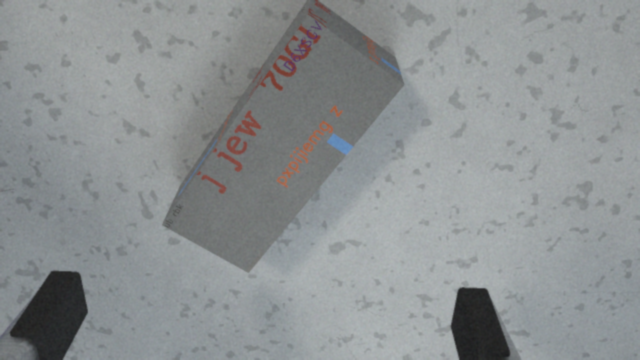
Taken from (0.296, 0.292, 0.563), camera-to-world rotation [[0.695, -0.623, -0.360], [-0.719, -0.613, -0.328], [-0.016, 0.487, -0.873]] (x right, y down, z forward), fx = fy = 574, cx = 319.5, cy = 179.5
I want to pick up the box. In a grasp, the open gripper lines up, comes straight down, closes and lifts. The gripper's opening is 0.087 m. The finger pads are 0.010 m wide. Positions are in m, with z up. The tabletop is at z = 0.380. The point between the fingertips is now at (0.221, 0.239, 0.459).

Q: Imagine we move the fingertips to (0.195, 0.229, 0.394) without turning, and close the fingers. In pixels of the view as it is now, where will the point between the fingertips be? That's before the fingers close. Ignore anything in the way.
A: (258, 232)

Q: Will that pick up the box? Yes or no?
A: No

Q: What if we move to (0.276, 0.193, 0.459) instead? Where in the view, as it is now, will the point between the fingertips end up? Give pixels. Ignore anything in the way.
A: (579, 277)

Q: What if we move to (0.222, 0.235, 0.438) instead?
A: (289, 253)
